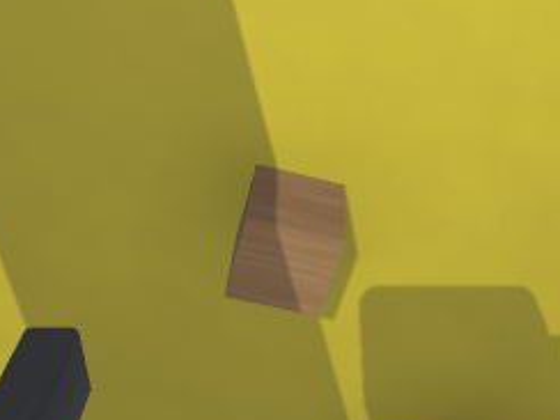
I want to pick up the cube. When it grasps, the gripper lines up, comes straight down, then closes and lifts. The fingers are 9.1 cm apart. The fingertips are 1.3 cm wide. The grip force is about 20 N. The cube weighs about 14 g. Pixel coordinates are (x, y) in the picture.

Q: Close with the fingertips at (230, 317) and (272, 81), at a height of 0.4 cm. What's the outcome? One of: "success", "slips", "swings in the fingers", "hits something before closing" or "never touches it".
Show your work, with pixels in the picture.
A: Way in: clear.
The fingers overlap it by 2.5 cm from their tips.
Width at the pads: 2.8 cm
Once gripped, the pads press on it head-on.
Weight: about 14 g
Center of mass: (286, 238), 1.2 cm horizontally from the middle of where it's gripped
The pads can hold that.
Answer: success
